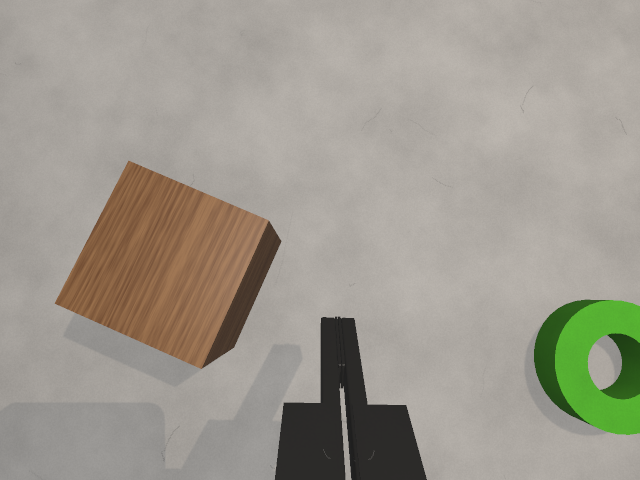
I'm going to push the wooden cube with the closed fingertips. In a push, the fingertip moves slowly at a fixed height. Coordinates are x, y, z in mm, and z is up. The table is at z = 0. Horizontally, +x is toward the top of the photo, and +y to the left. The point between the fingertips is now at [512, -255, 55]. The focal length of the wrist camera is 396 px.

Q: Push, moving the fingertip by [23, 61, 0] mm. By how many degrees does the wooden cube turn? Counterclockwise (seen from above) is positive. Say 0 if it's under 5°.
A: 0

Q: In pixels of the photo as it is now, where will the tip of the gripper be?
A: [190, 271]
